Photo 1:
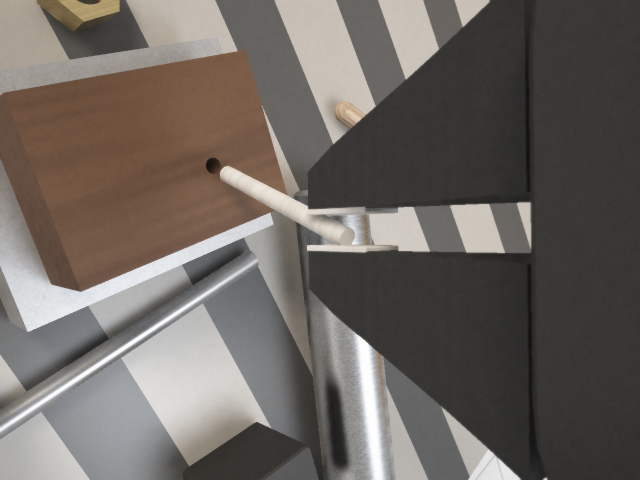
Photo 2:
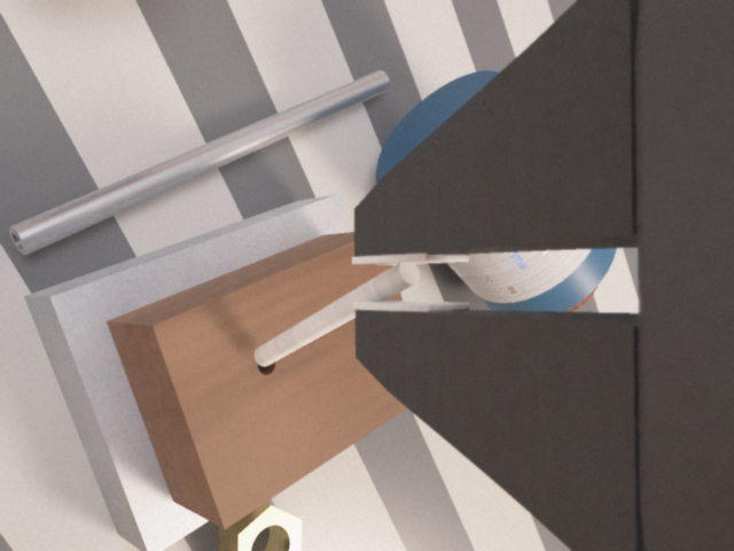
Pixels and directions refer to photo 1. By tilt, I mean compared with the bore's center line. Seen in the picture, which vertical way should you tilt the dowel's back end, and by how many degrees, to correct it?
Up, 20°
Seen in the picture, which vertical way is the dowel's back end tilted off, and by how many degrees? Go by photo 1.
Down, 20°
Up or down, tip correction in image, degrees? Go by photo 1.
Down 20°
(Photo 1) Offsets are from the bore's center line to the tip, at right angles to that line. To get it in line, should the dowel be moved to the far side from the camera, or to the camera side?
To the camera side, 1.9 mm.
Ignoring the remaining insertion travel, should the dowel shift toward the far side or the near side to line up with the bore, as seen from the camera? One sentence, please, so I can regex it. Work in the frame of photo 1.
It should shift toward the near side.
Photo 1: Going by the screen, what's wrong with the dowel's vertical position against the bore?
It's low
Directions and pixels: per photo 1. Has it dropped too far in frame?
Yes
